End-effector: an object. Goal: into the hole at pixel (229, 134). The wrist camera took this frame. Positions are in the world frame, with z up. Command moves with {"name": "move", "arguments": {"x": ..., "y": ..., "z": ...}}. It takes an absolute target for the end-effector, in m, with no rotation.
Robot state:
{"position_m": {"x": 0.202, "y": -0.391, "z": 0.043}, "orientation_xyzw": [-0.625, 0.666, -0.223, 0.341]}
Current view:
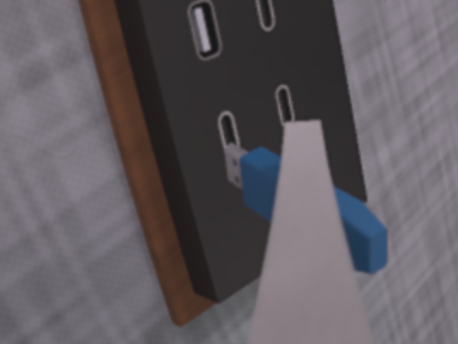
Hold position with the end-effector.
{"name": "move", "arguments": {"x": 0.202, "y": -0.391, "z": 0.043}}

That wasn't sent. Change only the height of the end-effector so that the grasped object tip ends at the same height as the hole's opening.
{"name": "move", "arguments": {"x": 0.202, "y": -0.391, "z": 0.031}}
